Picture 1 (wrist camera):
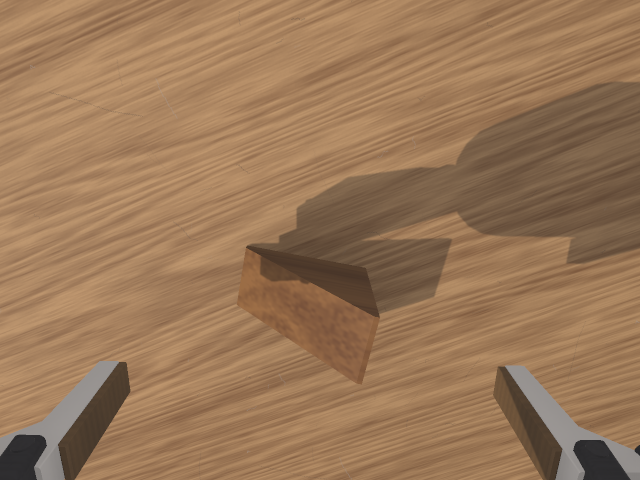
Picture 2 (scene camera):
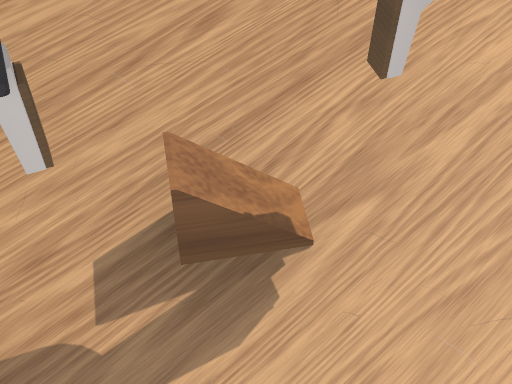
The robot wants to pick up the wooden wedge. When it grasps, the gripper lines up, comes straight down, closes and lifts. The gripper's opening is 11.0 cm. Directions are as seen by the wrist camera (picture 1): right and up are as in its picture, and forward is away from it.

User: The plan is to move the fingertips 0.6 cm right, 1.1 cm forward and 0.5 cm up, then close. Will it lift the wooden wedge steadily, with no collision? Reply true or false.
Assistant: false

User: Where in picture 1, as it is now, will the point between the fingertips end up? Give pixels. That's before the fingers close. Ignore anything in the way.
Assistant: [331, 351]

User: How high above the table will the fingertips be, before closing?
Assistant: 5.2 cm

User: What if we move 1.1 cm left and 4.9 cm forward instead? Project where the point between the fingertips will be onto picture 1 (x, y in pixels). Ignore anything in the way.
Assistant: [288, 341]

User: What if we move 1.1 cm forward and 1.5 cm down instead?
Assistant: [313, 413]
